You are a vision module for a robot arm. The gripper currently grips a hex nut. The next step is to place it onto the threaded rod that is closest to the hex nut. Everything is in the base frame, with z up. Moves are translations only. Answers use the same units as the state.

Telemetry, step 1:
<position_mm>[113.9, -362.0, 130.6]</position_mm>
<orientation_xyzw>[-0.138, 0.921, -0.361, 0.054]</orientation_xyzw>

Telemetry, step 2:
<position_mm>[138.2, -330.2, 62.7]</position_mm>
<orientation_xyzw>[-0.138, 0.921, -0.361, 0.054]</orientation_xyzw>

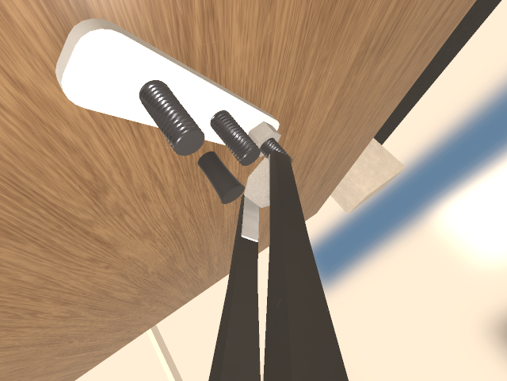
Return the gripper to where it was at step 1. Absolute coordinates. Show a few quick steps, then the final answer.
Now at [138.2, -330.2, 62.7]
Move by [-24.3, -31.8, 67.9]
x: 138.2 - 24.3 = 113.9
y: -330.2 - 31.8 = -362.0
z: 62.7 + 67.9 = 130.6
Final answer: [113.9, -362.0, 130.6]
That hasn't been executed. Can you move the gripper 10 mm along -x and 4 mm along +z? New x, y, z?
[128.2, -330.2, 66.7]
